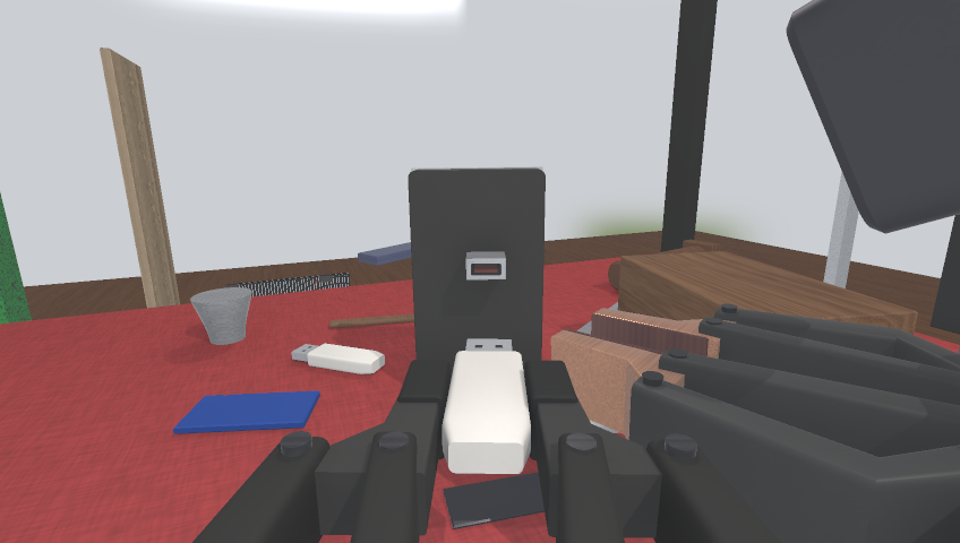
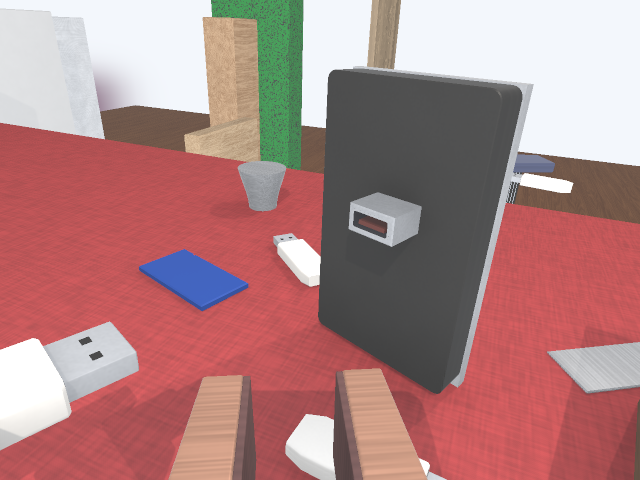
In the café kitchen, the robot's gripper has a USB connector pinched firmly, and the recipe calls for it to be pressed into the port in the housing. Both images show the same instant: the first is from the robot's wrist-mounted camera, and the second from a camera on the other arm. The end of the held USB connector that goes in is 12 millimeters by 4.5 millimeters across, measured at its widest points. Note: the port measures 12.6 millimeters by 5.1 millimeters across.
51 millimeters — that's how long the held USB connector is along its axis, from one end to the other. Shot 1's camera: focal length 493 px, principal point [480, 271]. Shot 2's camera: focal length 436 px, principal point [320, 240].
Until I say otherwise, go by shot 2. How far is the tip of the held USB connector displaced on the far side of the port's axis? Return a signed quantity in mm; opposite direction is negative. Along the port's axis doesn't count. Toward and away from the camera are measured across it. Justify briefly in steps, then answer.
Shot 2: tip at [124, 344], port at [369, 224]
Shot 1: tip at [489, 346], port at [486, 269]
Let g be the gap along the axis, d the offset away from shot 2's camera, and s the offset downward in shot 2
s ≈ 2.6 mm
In shot 2 it looks 51.0 mm out along the axis: 0.67 g + 0.74 d - 0.01 s = 51.0
In shot 1 it looks -0.3 mm across the axis (right is positive): -0.82 d + 0.57 s = -0.3
Solving: g = 73.8 mm, d = 2.2 mm
=> 2.2
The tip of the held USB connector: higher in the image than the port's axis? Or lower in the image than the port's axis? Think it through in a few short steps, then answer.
Tip at [124, 344], port at [369, 224]
Gap along the axis ≈ 73.8 mm
Pushed straight in, it lands at [368, 234]
Its miss has a component of 8.6 px toward the bottom of the picture
Scale that way ≈ 3.36 px/mm
Offset = 8.6 / 3.36 = 2.6 mm
=> Lower
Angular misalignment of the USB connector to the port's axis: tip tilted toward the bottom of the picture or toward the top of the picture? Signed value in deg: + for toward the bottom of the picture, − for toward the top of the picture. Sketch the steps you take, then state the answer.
Tip at [124, 344]
10 mm back along its center line: [66, 369]
If it were straight, that would be at [67, 370]
The difference has a component of 2.0 px toward the top of the picture
At about 5.77 px/mm, that's 2.0 / 5.77 = 0.3 mm
Its rear end leans asin(0.3 / 10) = 2° that way, so its tip points toward the bottom of the picture
=> 2
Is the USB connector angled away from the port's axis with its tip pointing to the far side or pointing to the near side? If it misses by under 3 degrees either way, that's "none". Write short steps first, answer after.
Tip at [124, 344]
10 mm back along its center line: [66, 369]
If it were straight, that would be at [67, 370]
The difference has a component of 0.1 px to the far side
At about 0.97 px/mm, that's 0.1 / 0.97 = 0.1 mm
Its rear end leans asin(0.1 / 10) = 1° that way, so its tip points to the near side
=> none
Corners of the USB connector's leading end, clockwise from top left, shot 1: [467, 338], [511, 338], [511, 354], [467, 354]
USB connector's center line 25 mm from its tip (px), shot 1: [487, 388]
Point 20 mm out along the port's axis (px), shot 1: [486, 282]
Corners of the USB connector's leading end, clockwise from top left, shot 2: [110, 320], [136, 351], [140, 371], [113, 339]
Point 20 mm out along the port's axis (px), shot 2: [323, 244]
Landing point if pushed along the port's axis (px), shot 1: [485, 277]
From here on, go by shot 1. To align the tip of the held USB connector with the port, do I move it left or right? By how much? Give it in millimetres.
0.1 mm right
